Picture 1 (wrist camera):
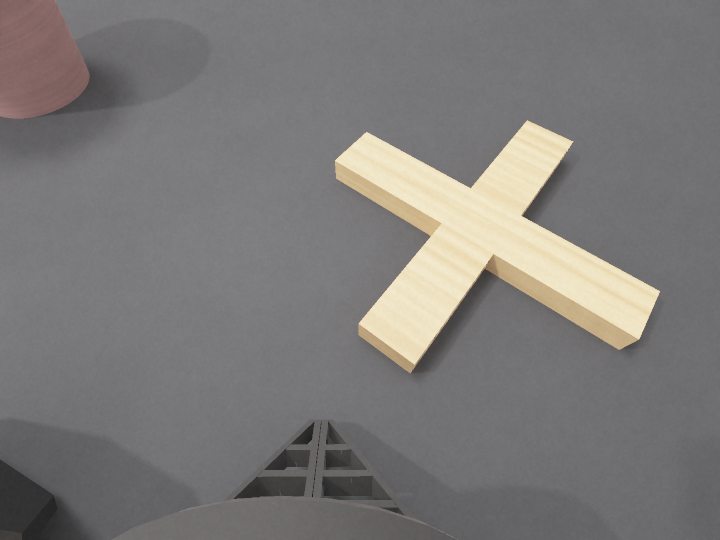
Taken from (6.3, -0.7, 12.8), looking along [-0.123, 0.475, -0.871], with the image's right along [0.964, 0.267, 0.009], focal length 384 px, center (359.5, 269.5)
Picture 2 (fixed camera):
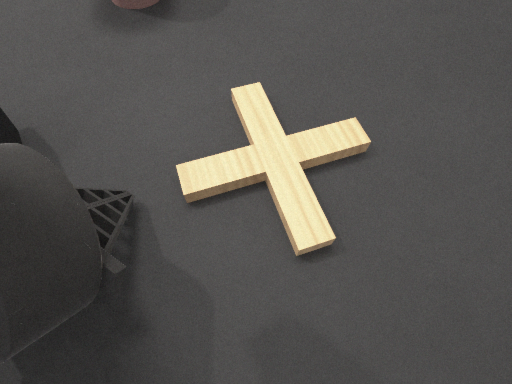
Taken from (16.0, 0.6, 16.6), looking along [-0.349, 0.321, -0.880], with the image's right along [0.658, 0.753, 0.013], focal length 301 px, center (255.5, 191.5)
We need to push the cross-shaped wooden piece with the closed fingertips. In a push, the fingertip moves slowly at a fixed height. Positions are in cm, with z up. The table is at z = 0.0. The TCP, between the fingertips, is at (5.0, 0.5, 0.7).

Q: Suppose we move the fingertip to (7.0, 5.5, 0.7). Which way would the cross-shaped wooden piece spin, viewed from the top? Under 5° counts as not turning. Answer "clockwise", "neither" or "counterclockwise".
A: neither

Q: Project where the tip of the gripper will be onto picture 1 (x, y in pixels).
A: (423, 296)

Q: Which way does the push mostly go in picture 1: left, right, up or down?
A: up

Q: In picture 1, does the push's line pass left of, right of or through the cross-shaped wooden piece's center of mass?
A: Through it

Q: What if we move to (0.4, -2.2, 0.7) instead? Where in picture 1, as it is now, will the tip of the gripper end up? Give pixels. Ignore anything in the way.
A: (133, 479)

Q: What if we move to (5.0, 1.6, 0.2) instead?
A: (334, 391)
